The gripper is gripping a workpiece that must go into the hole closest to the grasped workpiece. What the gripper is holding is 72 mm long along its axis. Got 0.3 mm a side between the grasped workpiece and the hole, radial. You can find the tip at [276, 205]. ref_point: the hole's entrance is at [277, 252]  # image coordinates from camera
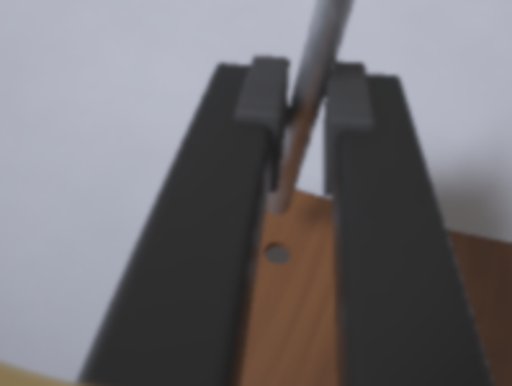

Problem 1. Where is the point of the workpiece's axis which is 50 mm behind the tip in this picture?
[326, 30]

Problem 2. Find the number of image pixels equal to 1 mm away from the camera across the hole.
3.9

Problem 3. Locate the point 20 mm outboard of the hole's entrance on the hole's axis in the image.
[281, 204]

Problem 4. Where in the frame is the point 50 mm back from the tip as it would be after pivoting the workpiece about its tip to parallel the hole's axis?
[289, 18]

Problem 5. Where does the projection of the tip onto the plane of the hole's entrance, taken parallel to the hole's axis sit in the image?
[274, 232]

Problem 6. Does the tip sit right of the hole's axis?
No

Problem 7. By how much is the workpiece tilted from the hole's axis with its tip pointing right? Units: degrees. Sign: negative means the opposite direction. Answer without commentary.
-6

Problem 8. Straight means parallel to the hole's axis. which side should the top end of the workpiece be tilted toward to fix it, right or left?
left

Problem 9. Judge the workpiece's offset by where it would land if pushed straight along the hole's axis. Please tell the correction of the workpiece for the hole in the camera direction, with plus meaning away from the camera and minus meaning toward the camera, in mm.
-5.1 mm

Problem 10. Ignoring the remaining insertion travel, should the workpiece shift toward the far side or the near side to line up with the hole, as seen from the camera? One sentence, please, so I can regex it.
It should shift toward the near side.

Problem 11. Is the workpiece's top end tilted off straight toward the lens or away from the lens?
Toward the lens, 2 degrees.

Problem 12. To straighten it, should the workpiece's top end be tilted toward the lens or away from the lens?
Away from the lens, 2 degrees.
